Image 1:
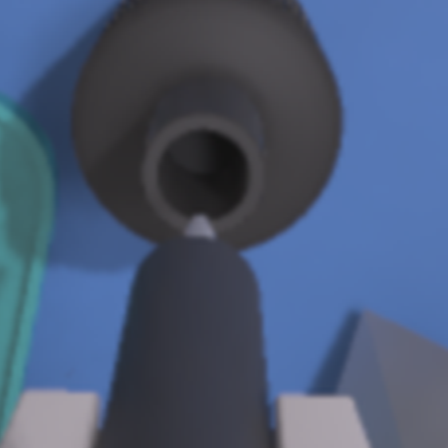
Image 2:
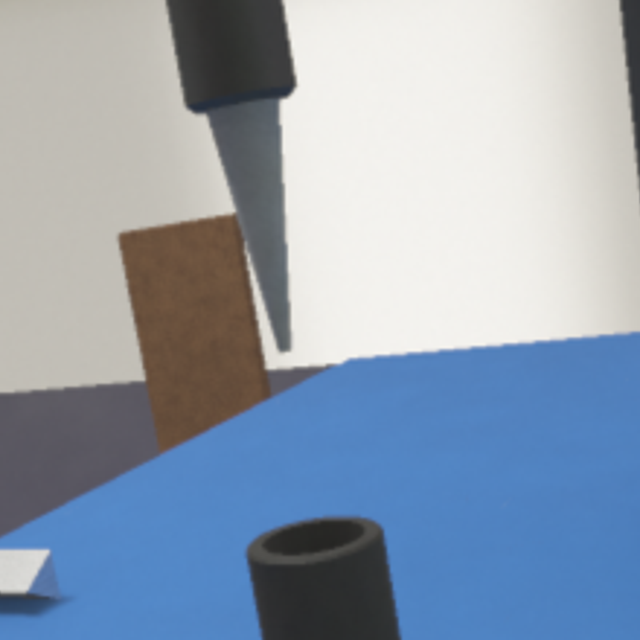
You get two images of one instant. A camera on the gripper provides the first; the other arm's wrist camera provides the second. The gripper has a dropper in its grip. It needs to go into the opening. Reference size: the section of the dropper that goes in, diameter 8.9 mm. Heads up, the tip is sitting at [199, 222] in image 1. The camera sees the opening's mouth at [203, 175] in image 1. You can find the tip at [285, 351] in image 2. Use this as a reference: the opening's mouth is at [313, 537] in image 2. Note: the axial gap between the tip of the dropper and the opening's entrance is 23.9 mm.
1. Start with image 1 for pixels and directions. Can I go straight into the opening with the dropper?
Yes. It's lined up and straight, so guide it straight in.
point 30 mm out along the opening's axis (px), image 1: [200, 232]
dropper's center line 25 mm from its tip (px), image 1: [195, 283]
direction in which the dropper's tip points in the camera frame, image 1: [0.04, -0.09, 0.99]
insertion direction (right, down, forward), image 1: [0.04, -0.09, 0.99]
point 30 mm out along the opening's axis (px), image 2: [273, 303]
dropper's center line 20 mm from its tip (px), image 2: [257, 187]
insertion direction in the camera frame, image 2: [0.18, 0.97, 0.19]
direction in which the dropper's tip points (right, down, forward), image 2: [0.18, 0.97, 0.19]
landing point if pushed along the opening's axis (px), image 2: [317, 536]
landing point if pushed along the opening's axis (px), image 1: [202, 178]
